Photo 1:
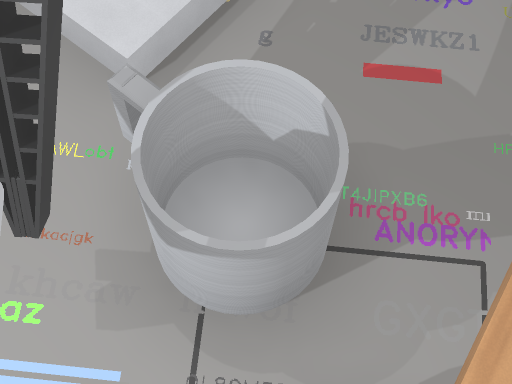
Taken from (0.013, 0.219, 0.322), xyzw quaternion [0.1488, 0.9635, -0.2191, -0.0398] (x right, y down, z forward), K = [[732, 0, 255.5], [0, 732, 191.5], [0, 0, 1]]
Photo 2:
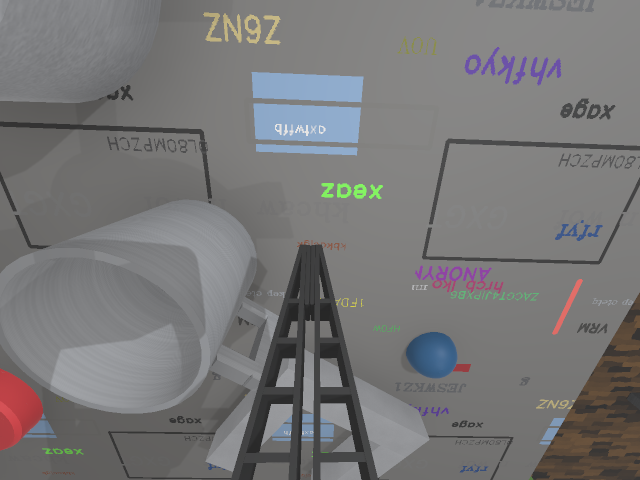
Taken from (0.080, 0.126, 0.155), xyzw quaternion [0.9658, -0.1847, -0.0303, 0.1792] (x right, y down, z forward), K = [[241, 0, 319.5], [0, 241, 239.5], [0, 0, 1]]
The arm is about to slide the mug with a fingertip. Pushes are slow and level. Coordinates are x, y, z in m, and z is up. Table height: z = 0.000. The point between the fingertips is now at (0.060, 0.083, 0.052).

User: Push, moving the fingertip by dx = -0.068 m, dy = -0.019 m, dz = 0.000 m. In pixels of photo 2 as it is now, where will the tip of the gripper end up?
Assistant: (205, 328)

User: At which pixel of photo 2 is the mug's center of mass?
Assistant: (181, 287)

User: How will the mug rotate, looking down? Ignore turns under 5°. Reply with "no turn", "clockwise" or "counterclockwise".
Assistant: clockwise
